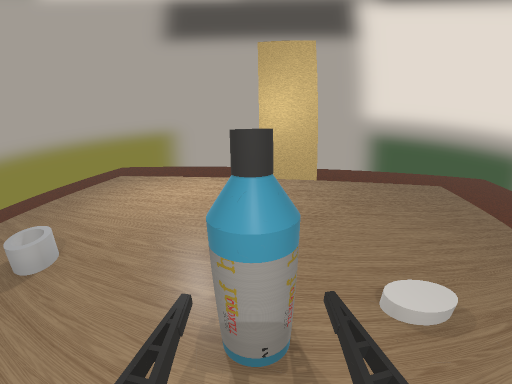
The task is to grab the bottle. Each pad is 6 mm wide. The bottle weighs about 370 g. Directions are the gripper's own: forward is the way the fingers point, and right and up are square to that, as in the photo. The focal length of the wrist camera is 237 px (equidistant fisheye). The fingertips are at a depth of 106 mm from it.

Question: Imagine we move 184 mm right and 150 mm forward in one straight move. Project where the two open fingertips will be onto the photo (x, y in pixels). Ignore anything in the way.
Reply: (385, 199) and (425, 197)

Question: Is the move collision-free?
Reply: No.
